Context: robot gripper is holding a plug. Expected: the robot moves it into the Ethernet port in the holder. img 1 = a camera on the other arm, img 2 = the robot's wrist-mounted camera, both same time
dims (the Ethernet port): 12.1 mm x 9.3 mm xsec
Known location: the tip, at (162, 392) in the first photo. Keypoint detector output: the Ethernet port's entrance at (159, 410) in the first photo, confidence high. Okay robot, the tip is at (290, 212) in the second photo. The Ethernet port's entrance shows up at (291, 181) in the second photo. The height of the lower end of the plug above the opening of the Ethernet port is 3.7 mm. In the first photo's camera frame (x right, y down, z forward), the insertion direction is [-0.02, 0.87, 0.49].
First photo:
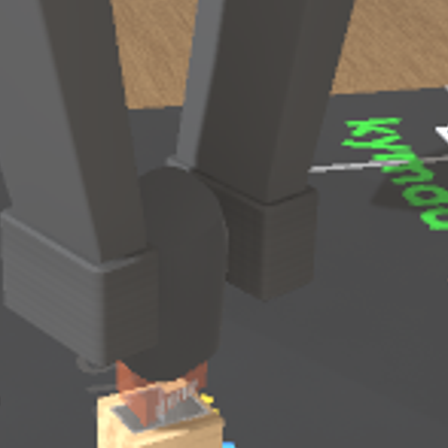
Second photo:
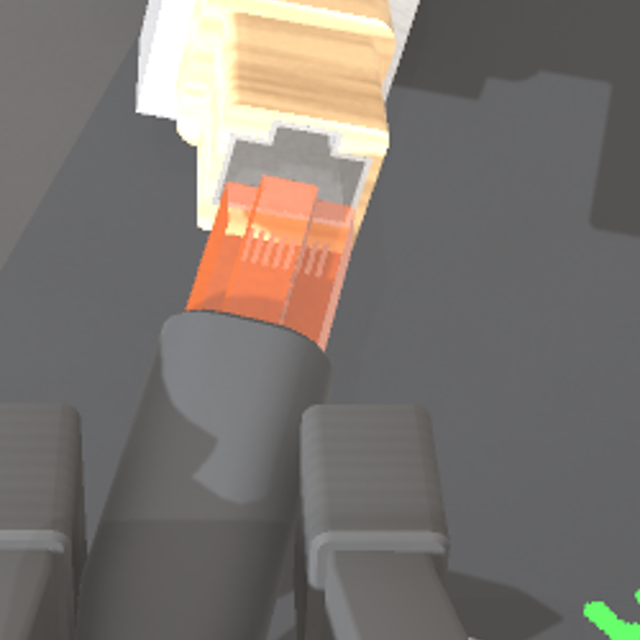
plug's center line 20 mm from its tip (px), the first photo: (164, 316)
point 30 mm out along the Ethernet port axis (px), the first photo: (161, 235)
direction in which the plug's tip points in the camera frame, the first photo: [-0.04, 0.58, 0.82]
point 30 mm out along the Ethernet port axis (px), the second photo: (308, 411)
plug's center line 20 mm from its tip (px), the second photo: (233, 407)
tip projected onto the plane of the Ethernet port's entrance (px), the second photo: (289, 187)
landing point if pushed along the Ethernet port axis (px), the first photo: (161, 413)

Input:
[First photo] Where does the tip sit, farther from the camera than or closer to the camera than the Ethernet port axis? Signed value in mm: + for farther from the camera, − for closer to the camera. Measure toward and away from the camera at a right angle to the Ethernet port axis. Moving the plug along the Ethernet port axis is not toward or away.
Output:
-1

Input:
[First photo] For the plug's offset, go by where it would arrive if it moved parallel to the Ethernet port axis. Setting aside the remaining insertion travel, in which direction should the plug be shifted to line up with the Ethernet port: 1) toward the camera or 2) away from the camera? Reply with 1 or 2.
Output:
2

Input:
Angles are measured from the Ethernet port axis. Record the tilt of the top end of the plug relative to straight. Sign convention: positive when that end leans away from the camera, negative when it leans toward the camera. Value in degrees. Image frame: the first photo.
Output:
-26°

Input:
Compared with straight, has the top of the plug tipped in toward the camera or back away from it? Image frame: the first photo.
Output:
It has tipped 26 degrees in toward the camera.

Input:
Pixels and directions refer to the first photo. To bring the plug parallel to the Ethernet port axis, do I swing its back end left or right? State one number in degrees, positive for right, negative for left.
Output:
-1

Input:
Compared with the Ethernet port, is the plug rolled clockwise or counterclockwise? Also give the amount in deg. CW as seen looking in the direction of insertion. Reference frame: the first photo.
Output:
12 deg counterclockwise

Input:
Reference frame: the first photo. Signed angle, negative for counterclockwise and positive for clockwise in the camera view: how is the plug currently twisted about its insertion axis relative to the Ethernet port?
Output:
-12°
